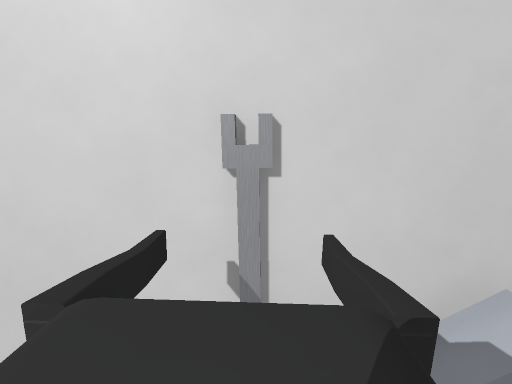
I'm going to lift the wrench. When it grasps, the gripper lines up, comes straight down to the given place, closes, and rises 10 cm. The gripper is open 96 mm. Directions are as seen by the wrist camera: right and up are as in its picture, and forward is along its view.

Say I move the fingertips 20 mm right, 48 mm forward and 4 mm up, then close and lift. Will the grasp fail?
No
